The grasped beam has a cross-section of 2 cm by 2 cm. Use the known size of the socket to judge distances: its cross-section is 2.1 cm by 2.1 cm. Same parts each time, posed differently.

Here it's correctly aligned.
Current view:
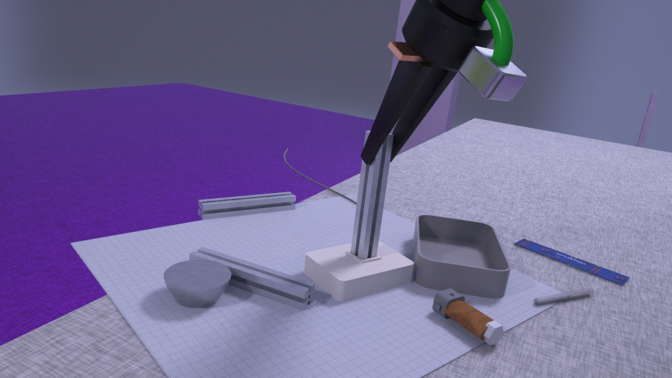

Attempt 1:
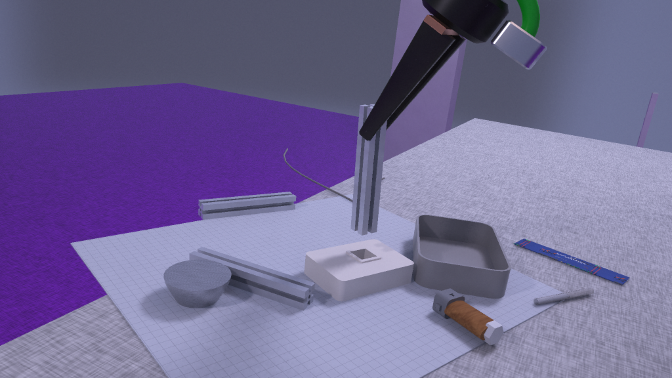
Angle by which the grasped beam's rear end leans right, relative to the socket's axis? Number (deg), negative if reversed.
-2.6
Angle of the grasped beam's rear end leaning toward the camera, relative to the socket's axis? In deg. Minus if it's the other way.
1.1
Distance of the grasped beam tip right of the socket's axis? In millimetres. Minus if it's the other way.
-3.2

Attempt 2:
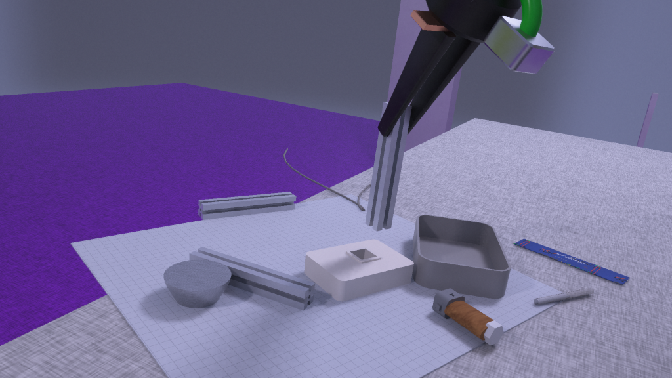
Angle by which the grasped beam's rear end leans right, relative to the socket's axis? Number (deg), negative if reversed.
1.0
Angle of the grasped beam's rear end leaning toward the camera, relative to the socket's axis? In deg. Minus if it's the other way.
3.4
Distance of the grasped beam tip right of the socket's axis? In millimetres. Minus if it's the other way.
11.3

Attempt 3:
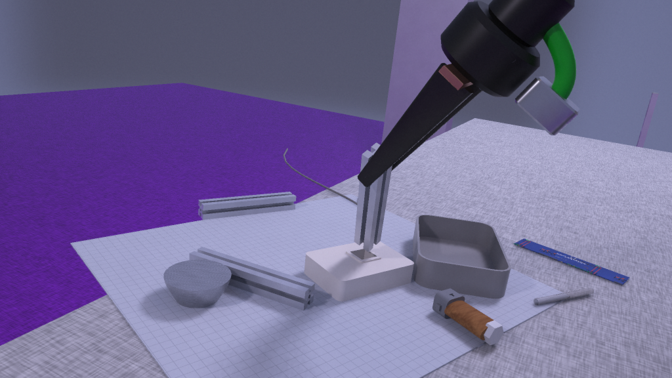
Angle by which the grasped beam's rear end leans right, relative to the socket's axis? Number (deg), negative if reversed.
-0.4
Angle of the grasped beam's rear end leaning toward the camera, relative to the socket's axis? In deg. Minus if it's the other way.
31.8
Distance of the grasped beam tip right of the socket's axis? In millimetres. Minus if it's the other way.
2.1

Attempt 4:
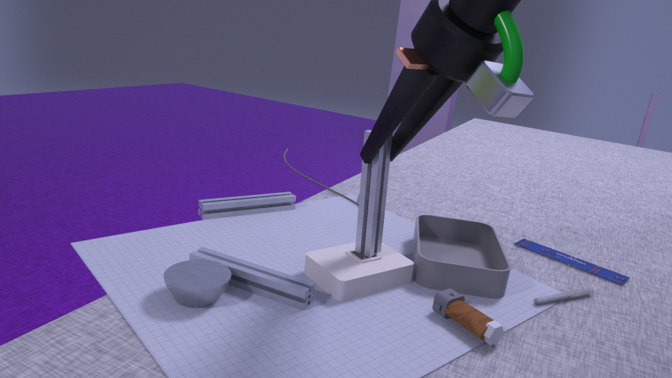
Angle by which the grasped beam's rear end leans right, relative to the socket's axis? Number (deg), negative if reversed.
-2.4
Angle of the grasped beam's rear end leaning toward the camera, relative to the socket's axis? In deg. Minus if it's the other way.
2.8
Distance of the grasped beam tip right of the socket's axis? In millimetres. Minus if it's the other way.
4.3

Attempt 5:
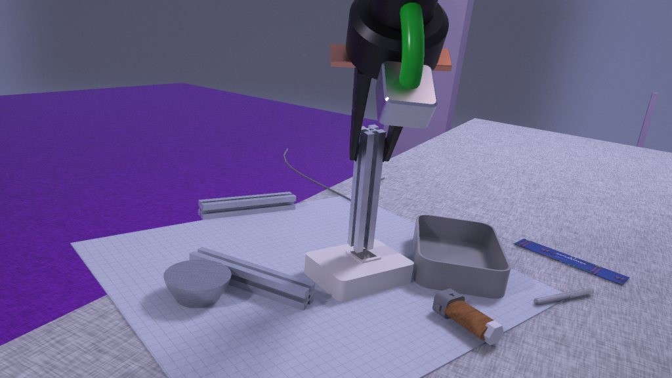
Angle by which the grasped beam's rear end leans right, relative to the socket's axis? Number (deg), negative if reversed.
-1.6
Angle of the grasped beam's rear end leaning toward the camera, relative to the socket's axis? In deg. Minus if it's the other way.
11.0
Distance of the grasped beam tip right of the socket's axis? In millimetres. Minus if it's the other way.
-4.7

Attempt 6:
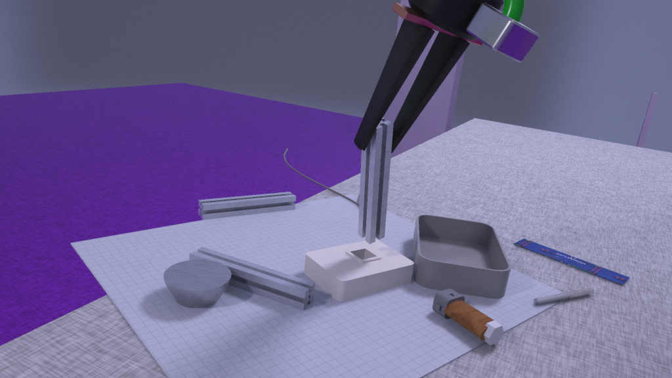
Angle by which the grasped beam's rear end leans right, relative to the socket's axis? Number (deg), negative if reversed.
-3.5
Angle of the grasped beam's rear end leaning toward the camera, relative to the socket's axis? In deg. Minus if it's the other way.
15.8
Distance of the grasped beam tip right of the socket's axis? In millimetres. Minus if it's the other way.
5.4

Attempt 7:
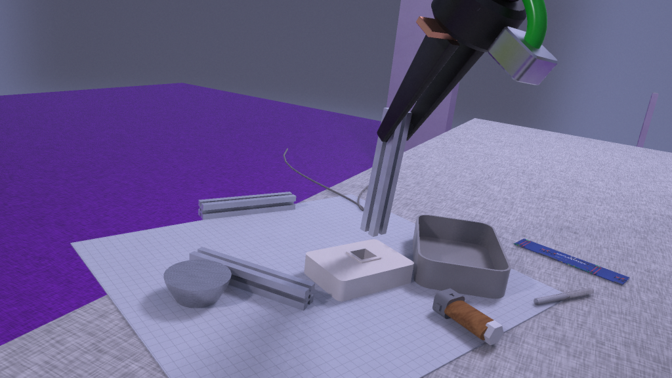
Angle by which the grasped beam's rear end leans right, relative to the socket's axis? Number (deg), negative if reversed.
3.5
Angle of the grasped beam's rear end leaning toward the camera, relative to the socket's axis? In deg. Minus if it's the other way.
2.4
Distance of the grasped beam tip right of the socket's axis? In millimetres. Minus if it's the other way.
6.8
